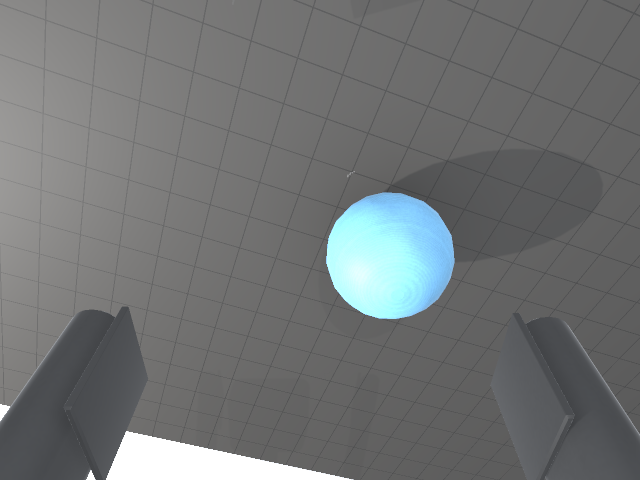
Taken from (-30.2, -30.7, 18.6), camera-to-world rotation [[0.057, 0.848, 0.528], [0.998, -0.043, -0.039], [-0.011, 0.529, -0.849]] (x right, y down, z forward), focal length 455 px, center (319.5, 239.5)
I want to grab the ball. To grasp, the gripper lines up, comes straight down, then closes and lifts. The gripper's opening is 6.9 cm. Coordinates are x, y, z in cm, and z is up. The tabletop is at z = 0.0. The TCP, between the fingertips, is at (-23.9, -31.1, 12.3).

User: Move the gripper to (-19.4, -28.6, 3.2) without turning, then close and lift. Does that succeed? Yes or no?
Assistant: Yes

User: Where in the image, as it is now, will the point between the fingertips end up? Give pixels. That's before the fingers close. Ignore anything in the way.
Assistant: (389, 263)
